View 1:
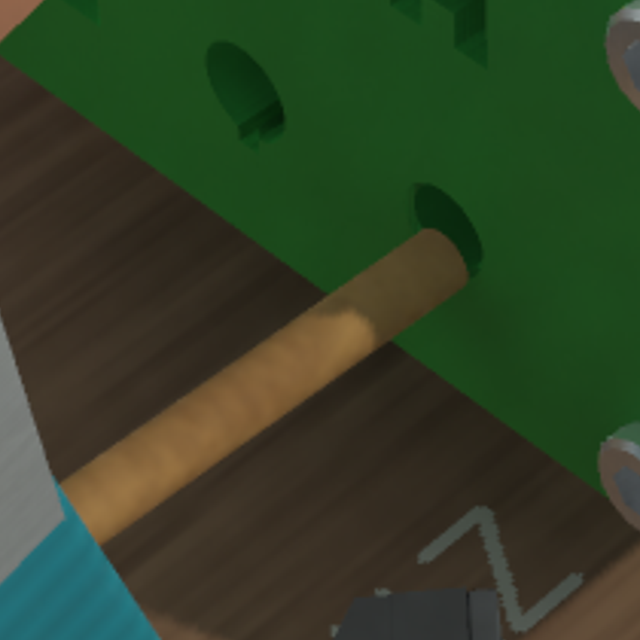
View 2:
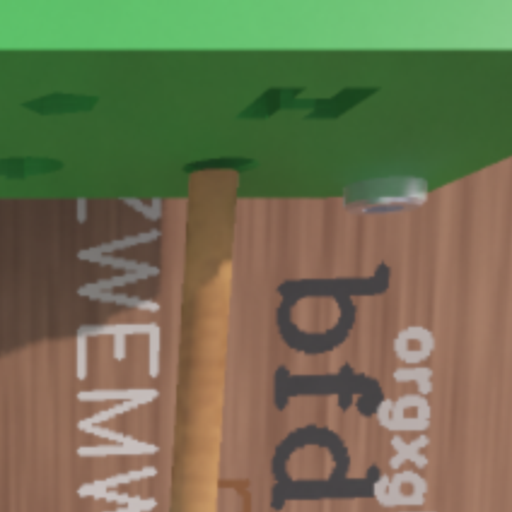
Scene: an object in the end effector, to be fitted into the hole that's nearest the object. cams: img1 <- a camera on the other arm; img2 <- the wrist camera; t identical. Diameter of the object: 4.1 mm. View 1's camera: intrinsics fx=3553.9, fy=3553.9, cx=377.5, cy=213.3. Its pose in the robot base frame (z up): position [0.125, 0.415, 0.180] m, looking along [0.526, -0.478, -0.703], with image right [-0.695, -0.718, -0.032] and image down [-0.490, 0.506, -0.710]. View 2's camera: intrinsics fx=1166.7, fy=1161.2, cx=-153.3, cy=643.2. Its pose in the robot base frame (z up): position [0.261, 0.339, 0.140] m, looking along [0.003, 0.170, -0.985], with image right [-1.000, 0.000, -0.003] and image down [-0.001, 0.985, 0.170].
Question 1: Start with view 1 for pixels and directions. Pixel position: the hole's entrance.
[443, 230]
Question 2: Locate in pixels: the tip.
[443, 258]
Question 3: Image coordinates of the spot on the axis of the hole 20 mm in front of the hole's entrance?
[184, 416]
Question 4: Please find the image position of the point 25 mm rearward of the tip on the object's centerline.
[113, 491]
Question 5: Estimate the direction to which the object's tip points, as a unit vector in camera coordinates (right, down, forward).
[0.73, -0.50, 0.47]
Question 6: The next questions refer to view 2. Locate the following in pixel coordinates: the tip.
[213, 174]
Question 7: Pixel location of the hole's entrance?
[220, 166]
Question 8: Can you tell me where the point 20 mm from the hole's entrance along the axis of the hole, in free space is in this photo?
[208, 405]
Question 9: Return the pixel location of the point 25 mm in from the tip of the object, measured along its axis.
[195, 463]
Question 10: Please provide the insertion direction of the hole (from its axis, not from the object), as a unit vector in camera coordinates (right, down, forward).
[0.00, -0.99, -0.17]
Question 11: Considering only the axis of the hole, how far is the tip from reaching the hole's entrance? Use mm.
0 mm
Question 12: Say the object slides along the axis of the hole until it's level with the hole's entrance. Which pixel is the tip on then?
[213, 172]
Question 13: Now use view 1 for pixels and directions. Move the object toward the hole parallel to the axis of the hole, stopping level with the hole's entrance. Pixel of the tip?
[445, 257]
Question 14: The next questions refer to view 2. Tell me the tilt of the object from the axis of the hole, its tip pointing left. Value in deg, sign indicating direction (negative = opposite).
-1
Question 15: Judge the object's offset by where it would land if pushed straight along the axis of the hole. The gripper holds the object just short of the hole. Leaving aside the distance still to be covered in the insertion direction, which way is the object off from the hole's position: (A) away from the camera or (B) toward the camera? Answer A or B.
A
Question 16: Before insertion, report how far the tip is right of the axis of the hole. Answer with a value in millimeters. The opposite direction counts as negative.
-1
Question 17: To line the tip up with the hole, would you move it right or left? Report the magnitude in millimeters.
right, 1 mm
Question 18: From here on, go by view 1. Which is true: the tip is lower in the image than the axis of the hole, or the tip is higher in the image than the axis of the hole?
lower
